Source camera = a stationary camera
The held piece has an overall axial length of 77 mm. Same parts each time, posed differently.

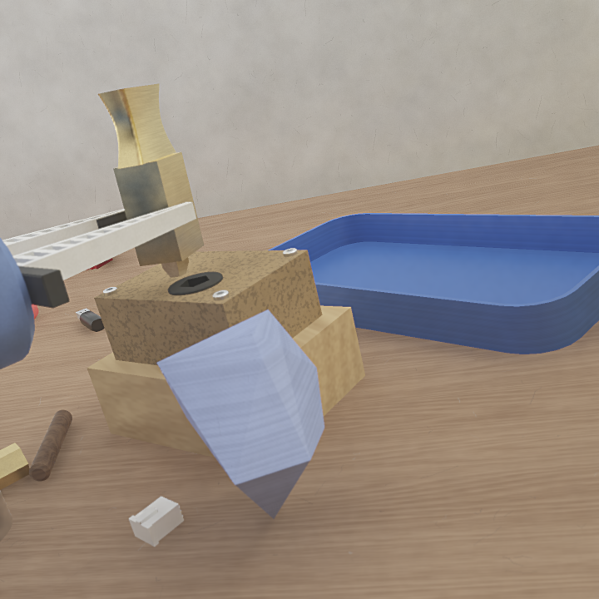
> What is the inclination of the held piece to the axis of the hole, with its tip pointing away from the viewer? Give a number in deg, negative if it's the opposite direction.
-2
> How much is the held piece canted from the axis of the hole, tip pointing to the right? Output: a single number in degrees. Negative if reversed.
-2
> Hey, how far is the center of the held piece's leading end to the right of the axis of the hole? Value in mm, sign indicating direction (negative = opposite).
-6.1
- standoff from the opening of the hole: 4.5 mm

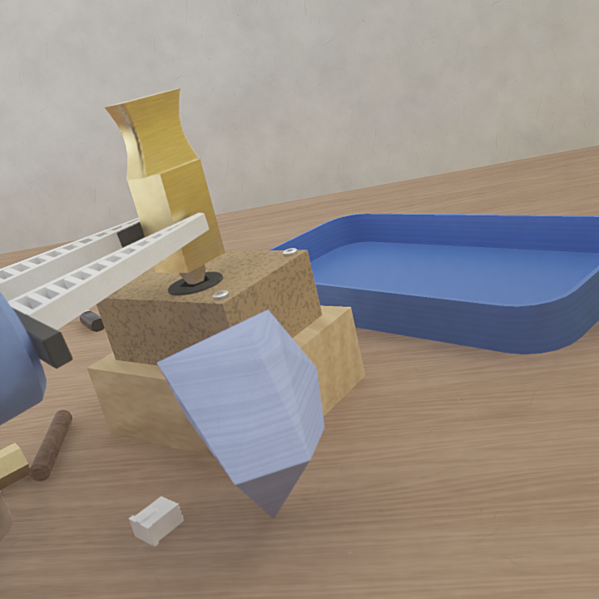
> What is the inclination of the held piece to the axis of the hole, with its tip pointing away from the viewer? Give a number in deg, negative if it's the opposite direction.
0
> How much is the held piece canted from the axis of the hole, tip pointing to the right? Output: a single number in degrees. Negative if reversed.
0
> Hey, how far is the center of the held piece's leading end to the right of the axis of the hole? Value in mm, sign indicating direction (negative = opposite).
0.6
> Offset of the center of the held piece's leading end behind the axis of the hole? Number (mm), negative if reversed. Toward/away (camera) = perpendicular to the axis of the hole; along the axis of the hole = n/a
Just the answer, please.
-0.6
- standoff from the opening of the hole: 0.2 mm

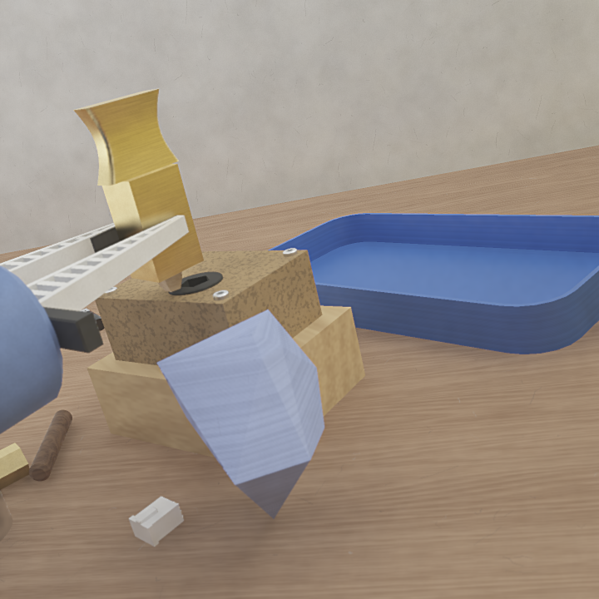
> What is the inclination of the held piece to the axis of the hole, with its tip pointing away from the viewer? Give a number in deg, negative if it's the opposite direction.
2
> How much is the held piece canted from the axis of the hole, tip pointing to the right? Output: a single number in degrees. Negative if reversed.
-1
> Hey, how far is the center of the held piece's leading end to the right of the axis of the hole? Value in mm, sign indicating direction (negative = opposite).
-9.3
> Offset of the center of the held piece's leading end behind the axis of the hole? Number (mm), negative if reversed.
-8.0
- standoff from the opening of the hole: 2.0 mm

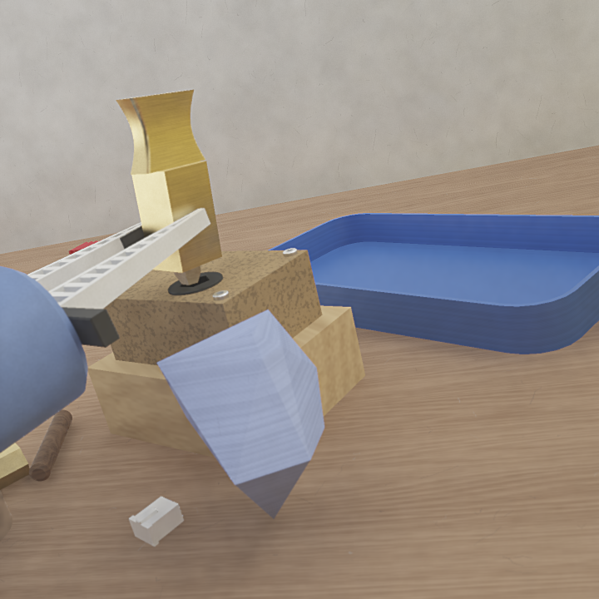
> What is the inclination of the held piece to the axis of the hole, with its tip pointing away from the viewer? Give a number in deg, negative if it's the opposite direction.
-1
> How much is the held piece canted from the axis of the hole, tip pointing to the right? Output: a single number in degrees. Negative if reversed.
-6
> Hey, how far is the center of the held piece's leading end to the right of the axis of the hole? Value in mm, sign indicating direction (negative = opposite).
-2.0
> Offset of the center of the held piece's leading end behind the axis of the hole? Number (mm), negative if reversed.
-0.8
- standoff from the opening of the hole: 0.5 mm
